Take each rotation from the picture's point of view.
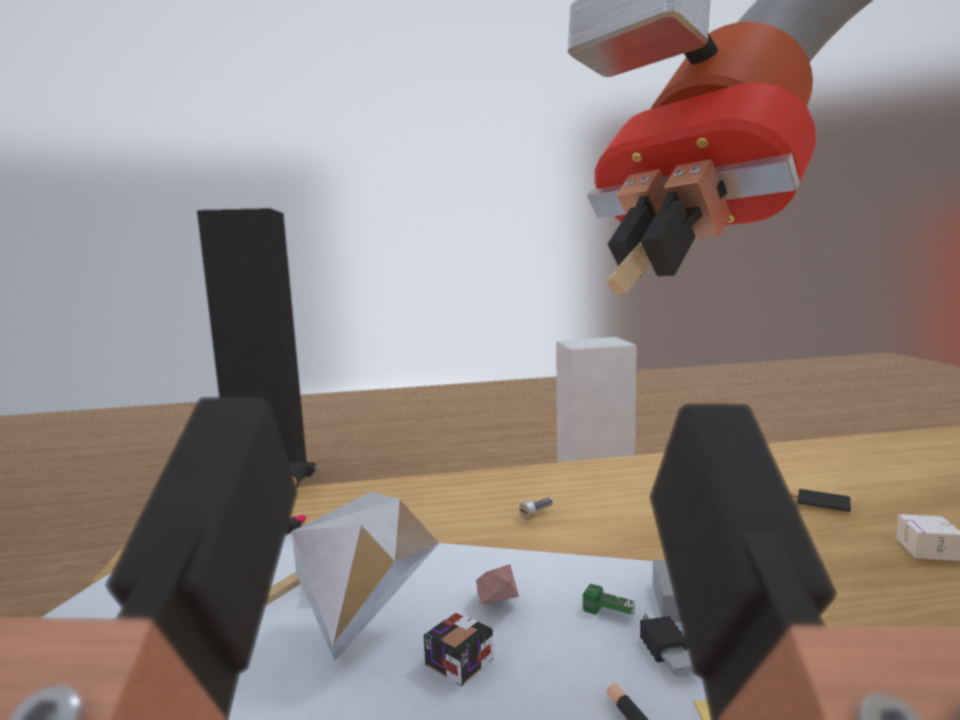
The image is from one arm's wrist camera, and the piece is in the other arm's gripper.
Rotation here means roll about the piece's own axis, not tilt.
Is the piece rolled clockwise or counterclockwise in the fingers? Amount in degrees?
counterclockwise, 23°
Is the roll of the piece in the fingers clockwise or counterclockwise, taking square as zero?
counterclockwise
